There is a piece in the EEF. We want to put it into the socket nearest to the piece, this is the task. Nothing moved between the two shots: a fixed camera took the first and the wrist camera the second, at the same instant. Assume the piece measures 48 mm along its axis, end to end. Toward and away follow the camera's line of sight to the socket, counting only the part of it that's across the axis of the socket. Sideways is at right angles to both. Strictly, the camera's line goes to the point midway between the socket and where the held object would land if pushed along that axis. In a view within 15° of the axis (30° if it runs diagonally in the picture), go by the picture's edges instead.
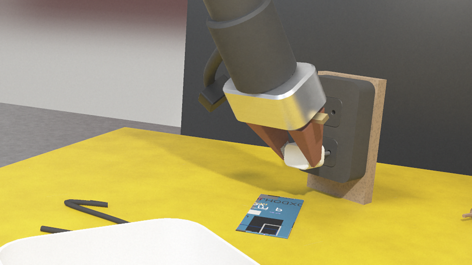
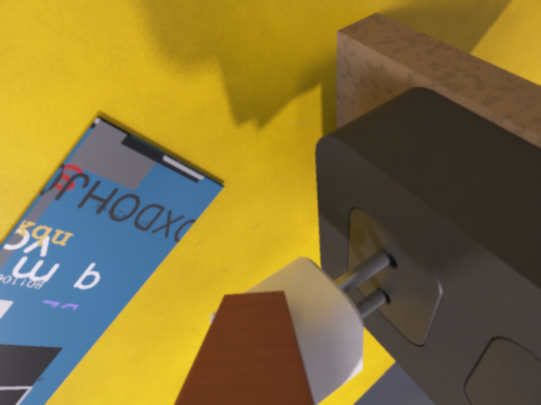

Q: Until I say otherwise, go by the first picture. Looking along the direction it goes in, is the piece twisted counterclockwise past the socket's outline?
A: Yes.
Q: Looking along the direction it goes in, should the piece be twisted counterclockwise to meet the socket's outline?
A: No.
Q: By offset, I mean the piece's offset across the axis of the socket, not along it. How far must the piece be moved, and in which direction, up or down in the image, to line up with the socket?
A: 1.3 mm up
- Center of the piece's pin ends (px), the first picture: [322, 151]
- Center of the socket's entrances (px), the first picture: [322, 150]
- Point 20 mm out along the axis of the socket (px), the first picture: [311, 152]
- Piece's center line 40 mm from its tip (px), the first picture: [300, 155]
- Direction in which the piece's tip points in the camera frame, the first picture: [0.72, -0.09, 0.69]
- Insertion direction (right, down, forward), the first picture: [0.72, -0.09, 0.69]
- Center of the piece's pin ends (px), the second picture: [383, 276]
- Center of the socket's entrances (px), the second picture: [386, 279]
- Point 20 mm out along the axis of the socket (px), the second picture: [331, 318]
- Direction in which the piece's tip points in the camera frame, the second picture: [0.82, -0.48, 0.30]
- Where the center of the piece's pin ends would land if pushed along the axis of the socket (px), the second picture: [383, 276]
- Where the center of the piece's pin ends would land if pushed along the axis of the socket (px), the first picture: [322, 151]
